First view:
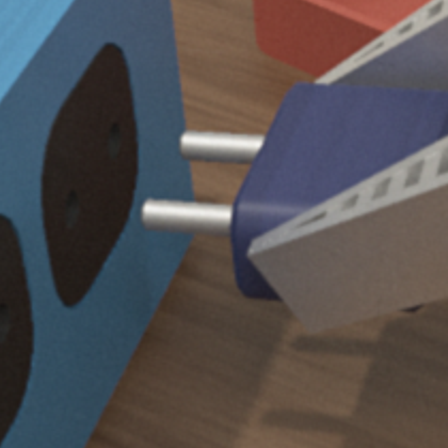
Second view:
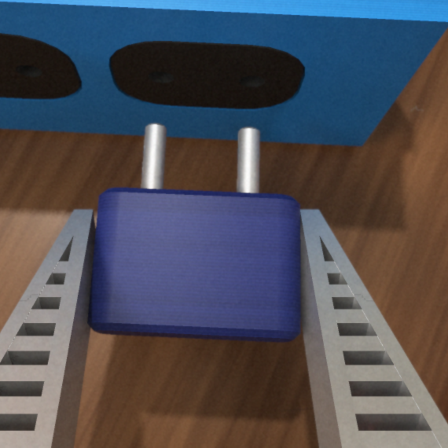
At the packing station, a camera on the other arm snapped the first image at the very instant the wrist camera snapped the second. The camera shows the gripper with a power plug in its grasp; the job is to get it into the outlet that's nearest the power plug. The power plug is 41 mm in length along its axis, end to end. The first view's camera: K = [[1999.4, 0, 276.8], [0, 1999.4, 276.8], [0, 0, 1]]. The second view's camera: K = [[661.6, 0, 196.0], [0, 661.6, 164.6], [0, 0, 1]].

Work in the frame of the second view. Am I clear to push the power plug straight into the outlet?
Yes. It's lined up and straight, so slide it straight in.
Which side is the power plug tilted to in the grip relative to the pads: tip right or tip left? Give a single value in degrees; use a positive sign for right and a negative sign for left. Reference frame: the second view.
2
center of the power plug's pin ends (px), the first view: (164, 179)
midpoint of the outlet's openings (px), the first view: (93, 174)
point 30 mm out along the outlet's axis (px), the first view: (291, 189)
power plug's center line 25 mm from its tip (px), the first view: (332, 190)
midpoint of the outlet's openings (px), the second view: (206, 79)
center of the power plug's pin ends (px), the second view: (202, 128)
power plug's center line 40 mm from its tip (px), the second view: (193, 329)
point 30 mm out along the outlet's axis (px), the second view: (199, 219)
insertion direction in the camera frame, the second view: [0.05, -0.95, 0.30]
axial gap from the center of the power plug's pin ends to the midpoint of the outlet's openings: 11.0 mm
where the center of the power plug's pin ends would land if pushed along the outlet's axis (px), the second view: (205, 78)
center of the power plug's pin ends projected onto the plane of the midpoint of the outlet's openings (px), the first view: (92, 173)
